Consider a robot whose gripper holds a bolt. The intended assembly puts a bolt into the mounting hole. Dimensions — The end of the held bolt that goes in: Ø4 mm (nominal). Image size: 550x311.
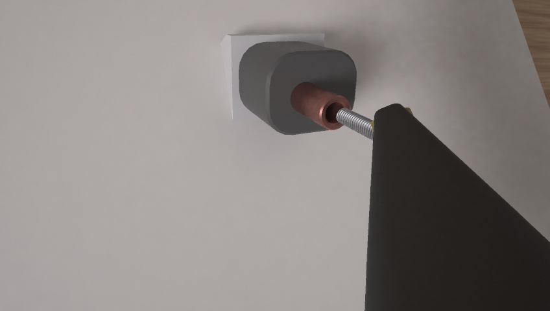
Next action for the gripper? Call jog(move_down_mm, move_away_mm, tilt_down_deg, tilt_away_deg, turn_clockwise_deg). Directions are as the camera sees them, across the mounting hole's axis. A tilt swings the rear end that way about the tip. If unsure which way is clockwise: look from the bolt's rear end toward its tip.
jog(0.3, -0.5, 0, 0, 0)
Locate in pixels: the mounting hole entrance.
x=336, y=113
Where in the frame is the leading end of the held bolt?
x=342, y=115
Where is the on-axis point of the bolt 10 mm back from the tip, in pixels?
x=367, y=127
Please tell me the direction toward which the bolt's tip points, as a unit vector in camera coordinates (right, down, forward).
[-0.40, -0.34, 0.85]
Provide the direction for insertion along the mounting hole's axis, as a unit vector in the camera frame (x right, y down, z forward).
[-0.40, -0.34, 0.85]
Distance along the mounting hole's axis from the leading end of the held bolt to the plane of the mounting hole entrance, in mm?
2.2 mm
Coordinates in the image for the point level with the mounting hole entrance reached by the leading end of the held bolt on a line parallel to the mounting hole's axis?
x=337, y=113
